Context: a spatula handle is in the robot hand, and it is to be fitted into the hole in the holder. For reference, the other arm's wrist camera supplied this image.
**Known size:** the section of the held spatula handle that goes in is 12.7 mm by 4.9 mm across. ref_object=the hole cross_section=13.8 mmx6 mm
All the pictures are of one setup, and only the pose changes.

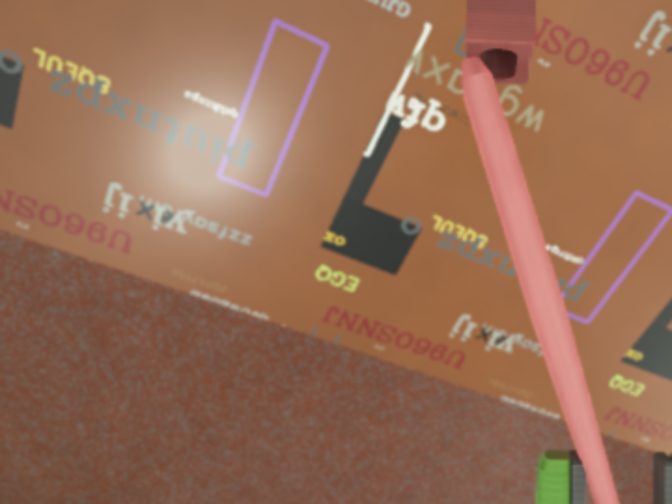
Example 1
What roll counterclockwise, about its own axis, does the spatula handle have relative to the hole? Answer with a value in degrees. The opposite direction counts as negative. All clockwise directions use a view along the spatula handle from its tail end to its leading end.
0
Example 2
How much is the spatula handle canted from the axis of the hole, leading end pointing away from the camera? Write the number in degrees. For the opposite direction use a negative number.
2

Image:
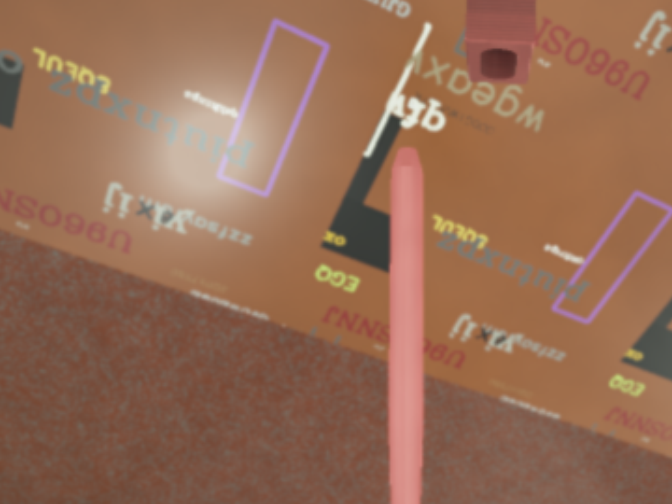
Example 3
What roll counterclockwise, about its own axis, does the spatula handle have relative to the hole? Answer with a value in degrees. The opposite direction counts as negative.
-4
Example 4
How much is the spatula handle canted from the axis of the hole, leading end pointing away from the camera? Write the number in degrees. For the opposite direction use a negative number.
5

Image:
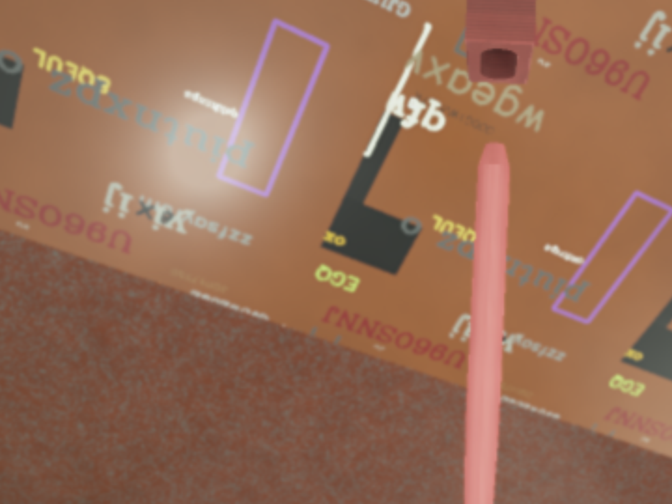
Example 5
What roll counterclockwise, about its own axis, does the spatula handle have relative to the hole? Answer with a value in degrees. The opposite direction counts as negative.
0
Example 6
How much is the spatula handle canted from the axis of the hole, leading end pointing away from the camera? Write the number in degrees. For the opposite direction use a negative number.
0

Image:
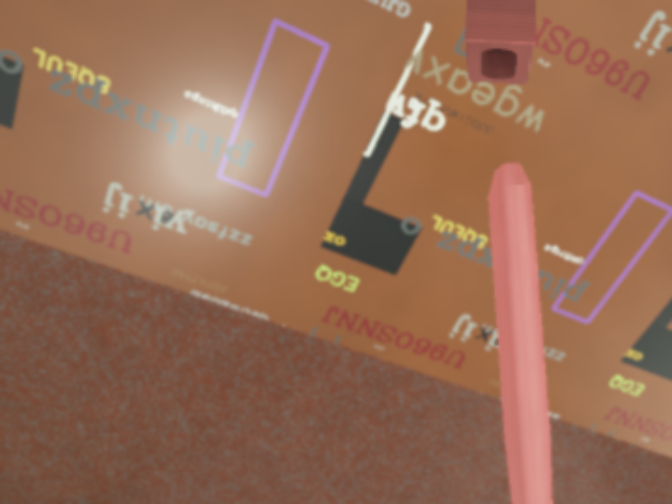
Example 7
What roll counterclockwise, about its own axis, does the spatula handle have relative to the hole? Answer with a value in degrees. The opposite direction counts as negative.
-13
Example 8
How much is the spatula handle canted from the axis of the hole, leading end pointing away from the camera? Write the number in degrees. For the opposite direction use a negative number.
-1

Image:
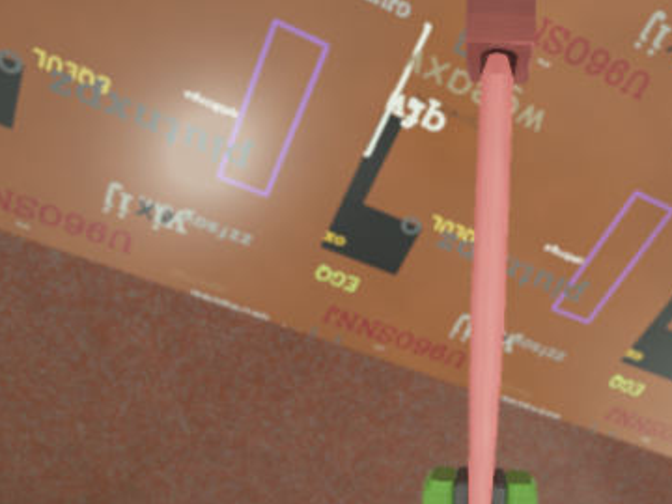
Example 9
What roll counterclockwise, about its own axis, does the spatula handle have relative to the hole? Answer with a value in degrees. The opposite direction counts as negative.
0
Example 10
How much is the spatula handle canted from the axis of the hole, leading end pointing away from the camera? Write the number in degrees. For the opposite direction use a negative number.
-2

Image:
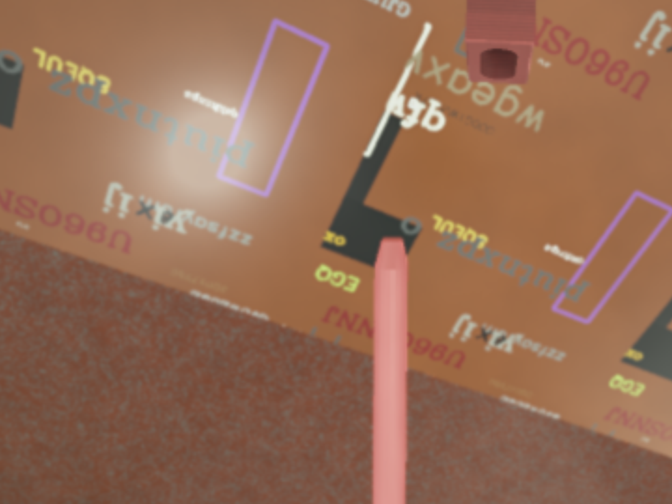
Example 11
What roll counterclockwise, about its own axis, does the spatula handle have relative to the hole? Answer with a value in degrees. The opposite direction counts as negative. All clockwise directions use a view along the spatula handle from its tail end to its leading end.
-7
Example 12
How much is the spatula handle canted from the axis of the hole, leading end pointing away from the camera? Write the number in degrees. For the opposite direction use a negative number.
-11

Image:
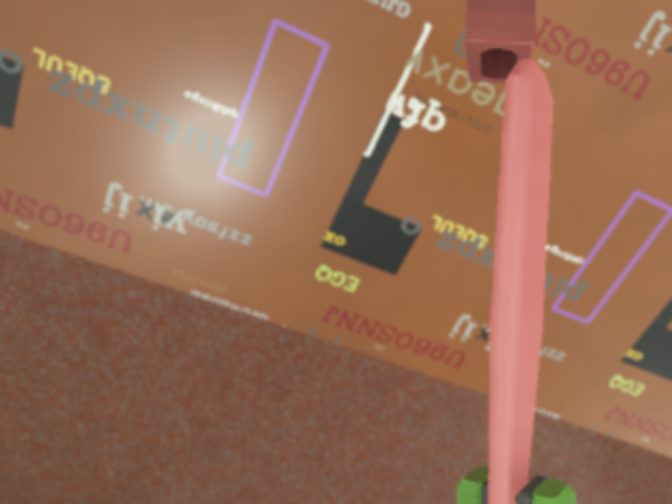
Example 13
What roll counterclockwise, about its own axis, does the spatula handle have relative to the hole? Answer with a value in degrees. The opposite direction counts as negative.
25
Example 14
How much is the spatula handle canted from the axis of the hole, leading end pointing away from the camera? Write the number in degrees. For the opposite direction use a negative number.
4
